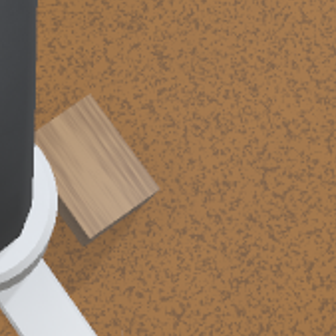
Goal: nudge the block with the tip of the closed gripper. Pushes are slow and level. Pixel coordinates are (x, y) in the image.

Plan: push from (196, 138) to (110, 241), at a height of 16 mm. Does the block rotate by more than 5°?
Yes.
